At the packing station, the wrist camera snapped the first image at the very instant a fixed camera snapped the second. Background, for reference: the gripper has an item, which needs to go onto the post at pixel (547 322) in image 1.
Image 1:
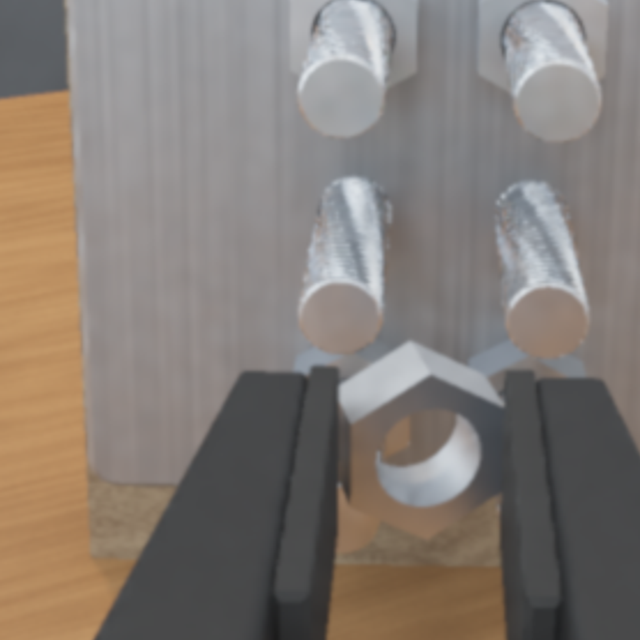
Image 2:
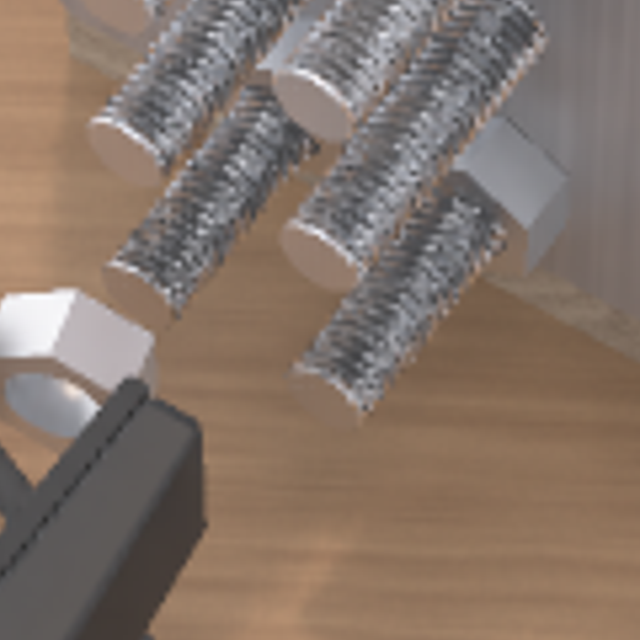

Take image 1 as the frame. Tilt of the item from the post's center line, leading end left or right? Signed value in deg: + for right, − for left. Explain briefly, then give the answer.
Leading end at (408, 420)
10 mm back along its center line: (439, 477)
If it were straight, that would be at (405, 480)
The difference has a component of 33.3 px right
At about 12.75 px/mm, that's 33.3 / 12.75 = 2.6 mm
Its rear end leans asin(2.6 / 10) = 15° that way, so its leading end points left
Answer: -15
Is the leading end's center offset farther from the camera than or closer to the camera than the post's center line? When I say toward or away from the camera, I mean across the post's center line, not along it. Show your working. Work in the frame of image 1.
Image 1: leading end at (408, 420), post at (547, 322)
Image 2: leading end at (82, 339), post at (317, 259)
Let g be the gap along the axis, d the offset away from image 1's camera, and s the offset to the right in image 1
s ≈ -12.7 mm
In image 1 it looks 6.5 mm out along the axis: 0.41 g + 0.91 d + 0.09 s = 6.5
In image 2 it looks 16.9 mm out along the axis: 0.89 g + 0.41 d - 0.2 s = 16.9
Solving: g = 15.5 mm, d = 1.4 mm
Answer: Farther
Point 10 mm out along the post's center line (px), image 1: (554, 369)
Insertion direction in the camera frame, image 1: [0.01, -0.30, 0.95]
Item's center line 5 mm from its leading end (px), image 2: (61, 388)
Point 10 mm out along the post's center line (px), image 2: (248, 346)
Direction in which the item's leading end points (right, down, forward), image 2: [0.33, -0.81, 0.48]
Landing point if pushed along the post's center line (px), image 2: (190, 206)
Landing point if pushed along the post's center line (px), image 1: (411, 342)
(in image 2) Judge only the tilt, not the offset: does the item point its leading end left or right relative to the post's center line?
Left
